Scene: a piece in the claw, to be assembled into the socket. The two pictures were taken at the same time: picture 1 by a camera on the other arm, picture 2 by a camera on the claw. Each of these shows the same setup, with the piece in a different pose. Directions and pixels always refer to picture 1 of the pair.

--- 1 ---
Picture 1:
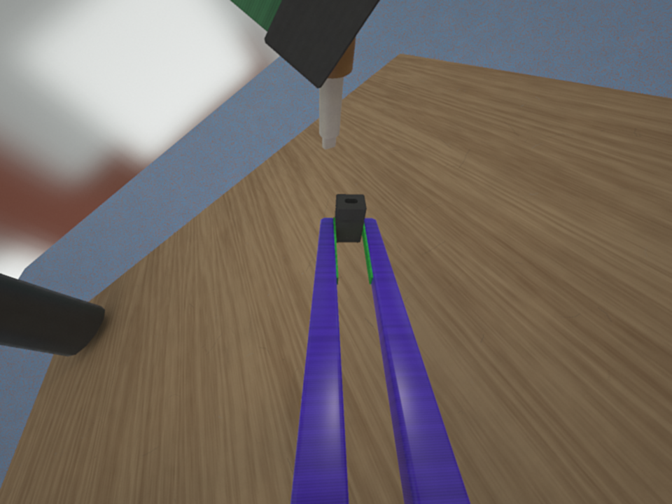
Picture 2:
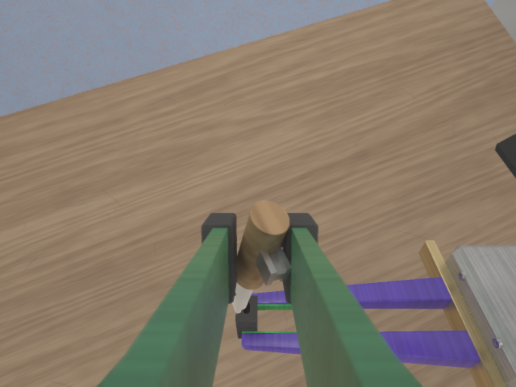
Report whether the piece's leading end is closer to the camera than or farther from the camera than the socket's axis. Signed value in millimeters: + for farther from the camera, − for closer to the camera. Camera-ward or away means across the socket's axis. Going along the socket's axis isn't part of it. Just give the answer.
2

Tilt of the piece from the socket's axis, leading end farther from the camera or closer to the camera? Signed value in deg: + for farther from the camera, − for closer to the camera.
12

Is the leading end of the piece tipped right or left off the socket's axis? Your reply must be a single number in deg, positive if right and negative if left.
-1

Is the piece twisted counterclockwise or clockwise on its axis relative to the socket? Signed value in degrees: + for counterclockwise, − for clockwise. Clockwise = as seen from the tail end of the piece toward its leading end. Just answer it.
24
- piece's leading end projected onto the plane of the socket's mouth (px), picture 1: (327, 196)
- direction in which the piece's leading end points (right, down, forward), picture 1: [-0.06, 0.46, 0.89]
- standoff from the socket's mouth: 24 mm

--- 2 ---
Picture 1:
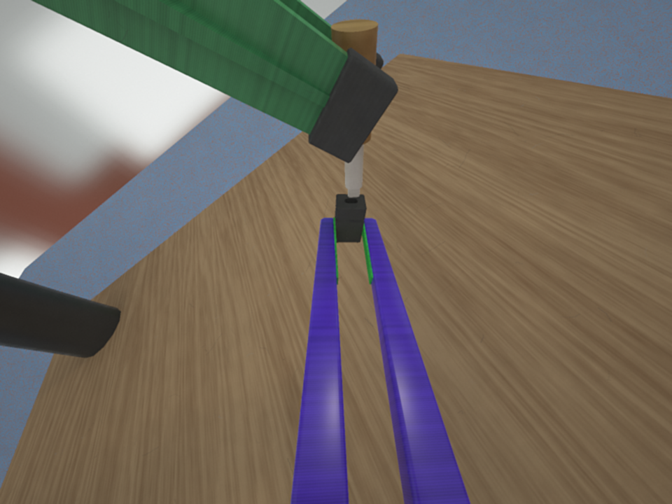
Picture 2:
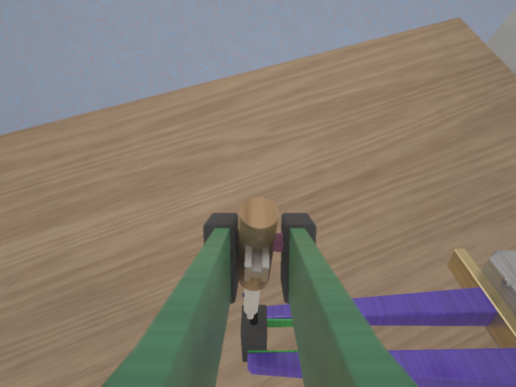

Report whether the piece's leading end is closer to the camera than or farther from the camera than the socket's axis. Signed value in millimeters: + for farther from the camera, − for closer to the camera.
2

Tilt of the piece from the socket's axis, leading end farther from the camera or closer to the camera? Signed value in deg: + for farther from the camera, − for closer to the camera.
5

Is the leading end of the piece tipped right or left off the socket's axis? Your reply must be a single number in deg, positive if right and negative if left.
5

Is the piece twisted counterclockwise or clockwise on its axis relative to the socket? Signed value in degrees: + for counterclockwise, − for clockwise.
0
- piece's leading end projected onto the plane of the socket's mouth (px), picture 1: (353, 198)
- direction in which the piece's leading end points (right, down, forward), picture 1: [0.05, 0.58, 0.81]
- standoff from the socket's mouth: 2 mm
